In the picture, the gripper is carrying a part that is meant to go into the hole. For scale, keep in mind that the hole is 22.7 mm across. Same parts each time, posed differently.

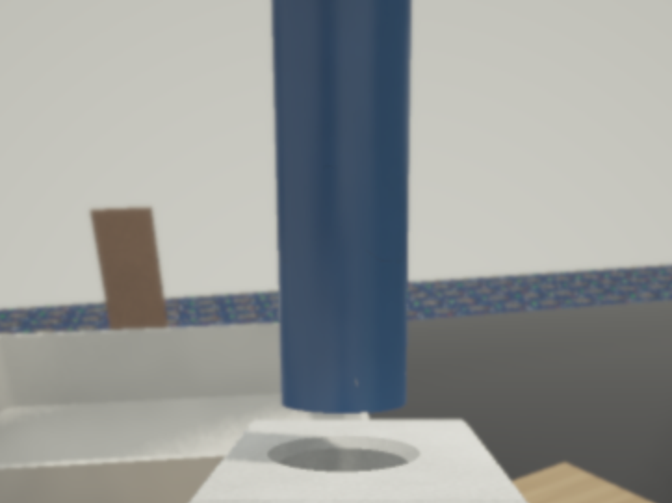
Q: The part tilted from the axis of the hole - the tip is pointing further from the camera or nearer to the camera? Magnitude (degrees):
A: 0.0°

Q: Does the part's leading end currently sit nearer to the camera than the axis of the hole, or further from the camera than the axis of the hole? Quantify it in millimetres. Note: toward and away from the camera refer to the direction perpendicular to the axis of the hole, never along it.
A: 0 mm

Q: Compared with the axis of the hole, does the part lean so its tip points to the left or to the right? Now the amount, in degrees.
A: 0.0°

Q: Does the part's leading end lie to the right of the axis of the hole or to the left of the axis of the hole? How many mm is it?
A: 0 mm

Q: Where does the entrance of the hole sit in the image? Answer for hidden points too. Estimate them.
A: (343, 452)

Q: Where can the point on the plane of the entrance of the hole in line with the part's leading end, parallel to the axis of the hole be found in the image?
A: (343, 452)

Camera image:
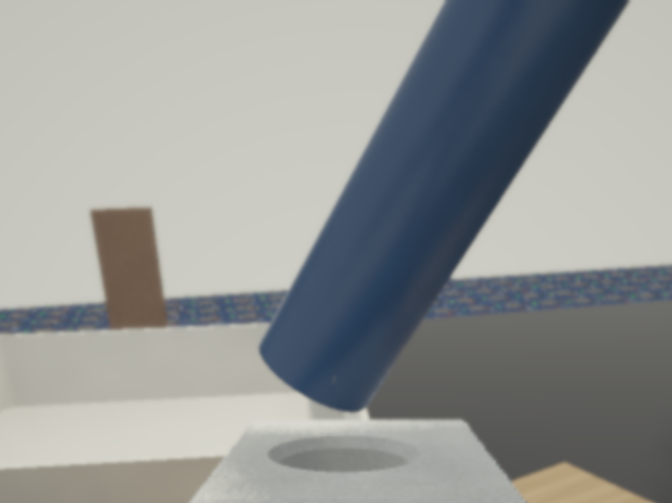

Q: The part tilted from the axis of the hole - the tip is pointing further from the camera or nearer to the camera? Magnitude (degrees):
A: further, 16.9°

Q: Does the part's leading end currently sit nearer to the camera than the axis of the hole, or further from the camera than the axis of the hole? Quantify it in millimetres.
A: further, 2 mm

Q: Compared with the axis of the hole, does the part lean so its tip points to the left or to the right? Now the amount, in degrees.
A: left, 29.5°

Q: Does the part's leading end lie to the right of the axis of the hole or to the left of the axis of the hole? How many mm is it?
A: left, 5 mm

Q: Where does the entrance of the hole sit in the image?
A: (343, 452)

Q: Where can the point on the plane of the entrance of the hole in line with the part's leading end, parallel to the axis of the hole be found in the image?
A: (315, 449)

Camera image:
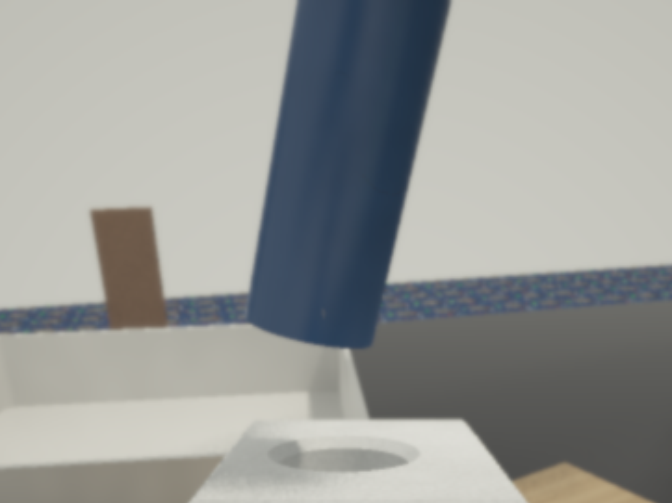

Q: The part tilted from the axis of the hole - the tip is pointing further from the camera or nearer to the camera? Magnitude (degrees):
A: further, 7.5°

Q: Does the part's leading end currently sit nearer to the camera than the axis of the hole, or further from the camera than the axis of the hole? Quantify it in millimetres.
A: nearer, 2 mm

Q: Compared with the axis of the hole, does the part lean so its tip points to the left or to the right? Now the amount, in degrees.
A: left, 12.2°

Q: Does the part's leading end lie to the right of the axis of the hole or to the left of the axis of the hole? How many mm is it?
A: left, 6 mm

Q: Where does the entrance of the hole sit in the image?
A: (343, 452)

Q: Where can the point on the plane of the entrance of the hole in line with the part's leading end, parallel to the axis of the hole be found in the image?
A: (311, 454)

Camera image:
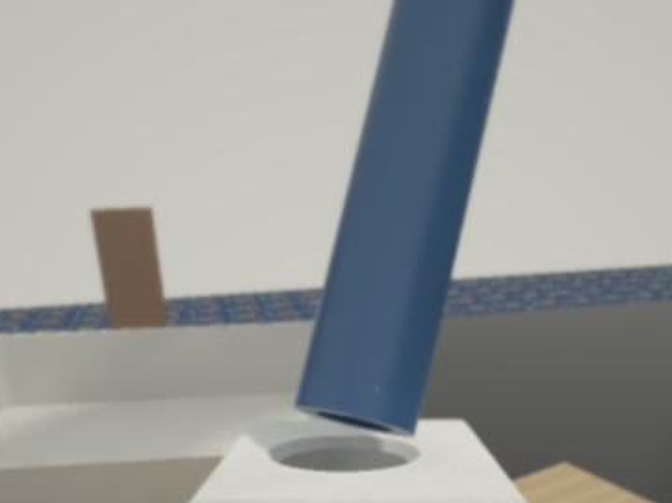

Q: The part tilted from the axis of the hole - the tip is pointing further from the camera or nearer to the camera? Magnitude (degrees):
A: nearer, 16.9°

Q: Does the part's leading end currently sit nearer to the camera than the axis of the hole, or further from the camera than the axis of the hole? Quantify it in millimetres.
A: nearer, 1 mm

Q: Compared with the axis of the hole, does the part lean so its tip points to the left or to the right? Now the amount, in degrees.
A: left, 13.5°

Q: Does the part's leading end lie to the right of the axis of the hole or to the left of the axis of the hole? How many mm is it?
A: right, 2 mm

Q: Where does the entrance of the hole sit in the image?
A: (343, 452)

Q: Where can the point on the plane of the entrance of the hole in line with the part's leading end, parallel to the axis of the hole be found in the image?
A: (354, 453)

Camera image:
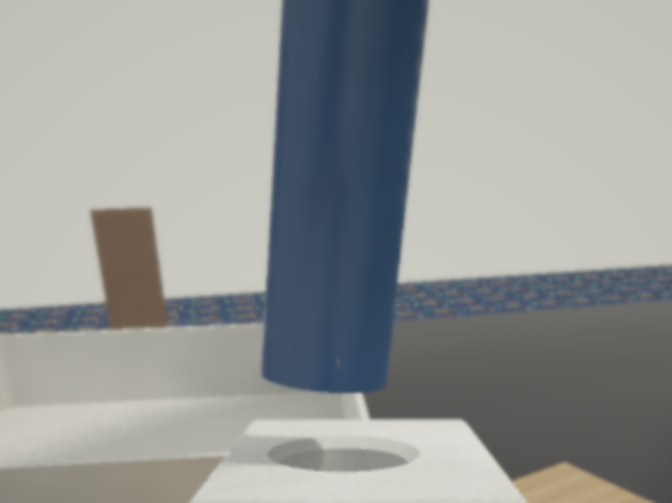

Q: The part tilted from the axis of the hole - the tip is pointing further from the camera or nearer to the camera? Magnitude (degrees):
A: further, 4.7°

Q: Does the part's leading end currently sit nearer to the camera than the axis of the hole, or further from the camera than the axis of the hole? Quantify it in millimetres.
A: 0 mm

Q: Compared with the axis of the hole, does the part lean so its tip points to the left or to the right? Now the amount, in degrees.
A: left, 5.4°

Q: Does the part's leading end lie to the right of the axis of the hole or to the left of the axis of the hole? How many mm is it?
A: left, 3 mm

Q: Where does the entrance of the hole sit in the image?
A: (343, 452)

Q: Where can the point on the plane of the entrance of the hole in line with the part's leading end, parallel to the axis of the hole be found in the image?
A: (324, 452)

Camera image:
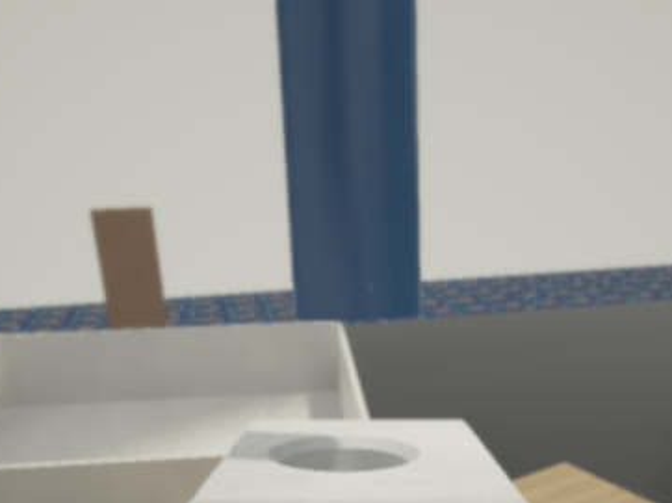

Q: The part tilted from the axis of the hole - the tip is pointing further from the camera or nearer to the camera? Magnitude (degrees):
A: further, 1.8°

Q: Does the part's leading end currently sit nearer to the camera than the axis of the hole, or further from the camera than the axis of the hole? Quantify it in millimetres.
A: further, 1 mm

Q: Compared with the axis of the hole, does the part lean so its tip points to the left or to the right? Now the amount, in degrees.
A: right, 2.2°

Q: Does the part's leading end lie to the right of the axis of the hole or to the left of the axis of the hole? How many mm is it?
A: right, 2 mm

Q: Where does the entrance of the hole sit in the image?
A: (343, 452)

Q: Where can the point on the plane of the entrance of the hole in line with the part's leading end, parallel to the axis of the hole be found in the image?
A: (357, 450)

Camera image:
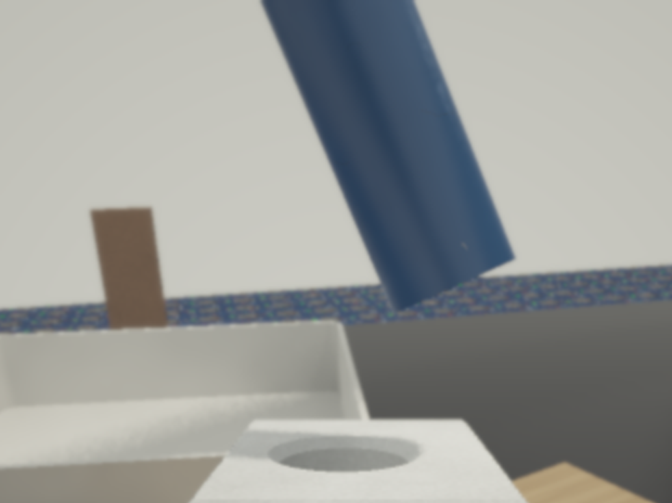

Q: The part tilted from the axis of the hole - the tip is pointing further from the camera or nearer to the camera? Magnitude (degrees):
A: nearer, 2.5°

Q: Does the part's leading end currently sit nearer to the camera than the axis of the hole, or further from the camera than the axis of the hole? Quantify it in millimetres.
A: nearer, 1 mm

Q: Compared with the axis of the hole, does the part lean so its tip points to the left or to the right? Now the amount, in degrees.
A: right, 24.1°

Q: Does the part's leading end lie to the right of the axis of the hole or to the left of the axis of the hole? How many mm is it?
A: right, 18 mm

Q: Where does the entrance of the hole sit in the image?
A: (343, 452)

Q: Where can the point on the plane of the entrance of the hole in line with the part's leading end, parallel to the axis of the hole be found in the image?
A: (448, 454)

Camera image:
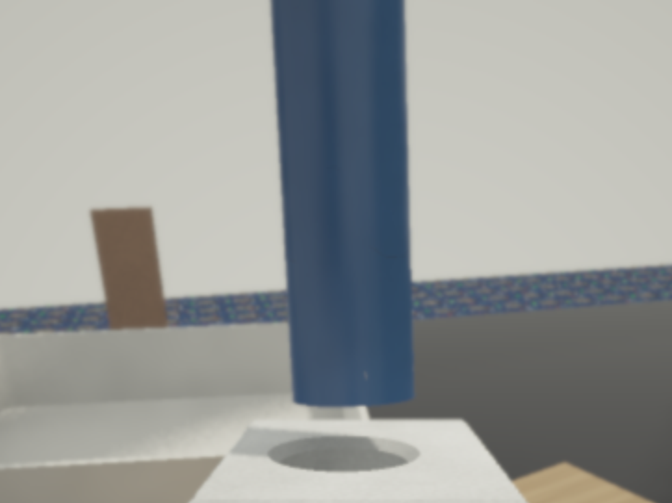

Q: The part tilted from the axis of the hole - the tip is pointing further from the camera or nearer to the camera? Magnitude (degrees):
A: nearer, 2.1°

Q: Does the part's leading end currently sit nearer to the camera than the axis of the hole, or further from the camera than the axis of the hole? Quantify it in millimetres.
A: further, 3 mm

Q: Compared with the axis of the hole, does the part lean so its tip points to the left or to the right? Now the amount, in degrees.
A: right, 2.2°

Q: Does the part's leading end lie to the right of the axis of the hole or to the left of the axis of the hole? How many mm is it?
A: right, 2 mm

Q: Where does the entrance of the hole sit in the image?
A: (343, 452)

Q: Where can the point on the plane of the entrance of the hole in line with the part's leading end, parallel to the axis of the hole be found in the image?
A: (353, 448)
